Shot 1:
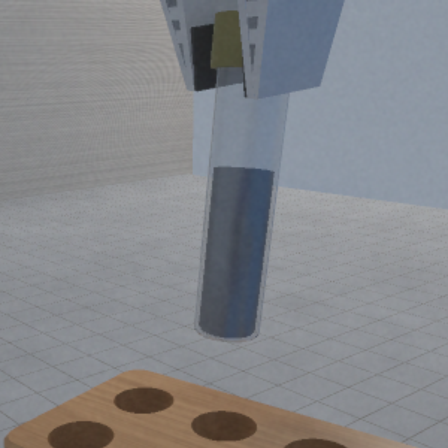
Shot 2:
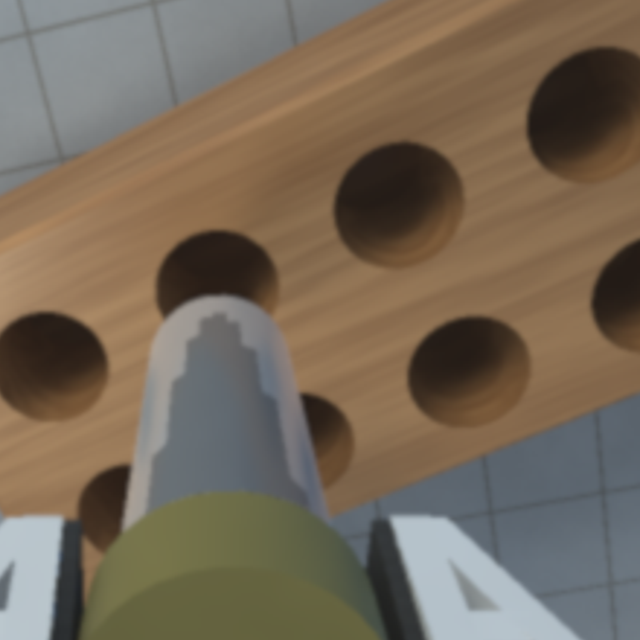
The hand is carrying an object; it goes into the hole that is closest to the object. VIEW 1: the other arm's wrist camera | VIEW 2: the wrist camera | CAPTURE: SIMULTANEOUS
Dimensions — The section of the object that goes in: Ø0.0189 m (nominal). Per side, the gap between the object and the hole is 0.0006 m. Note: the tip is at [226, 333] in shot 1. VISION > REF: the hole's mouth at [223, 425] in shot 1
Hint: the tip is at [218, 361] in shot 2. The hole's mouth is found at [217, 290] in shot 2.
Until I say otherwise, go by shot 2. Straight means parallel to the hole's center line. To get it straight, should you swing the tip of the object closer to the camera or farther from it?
closer

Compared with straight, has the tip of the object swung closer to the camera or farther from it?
farther
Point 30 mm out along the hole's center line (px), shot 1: [226, 332]
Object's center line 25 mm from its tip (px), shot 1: [235, 246]
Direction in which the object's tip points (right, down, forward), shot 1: [-0.05, 0.94, 0.35]
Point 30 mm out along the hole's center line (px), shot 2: [220, 362]
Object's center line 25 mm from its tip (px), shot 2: [221, 425]
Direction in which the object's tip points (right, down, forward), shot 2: [0.05, -0.33, 0.94]
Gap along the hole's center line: 29.9 mm
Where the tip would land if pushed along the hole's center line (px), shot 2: [216, 290]
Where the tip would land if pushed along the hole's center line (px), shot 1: [223, 425]
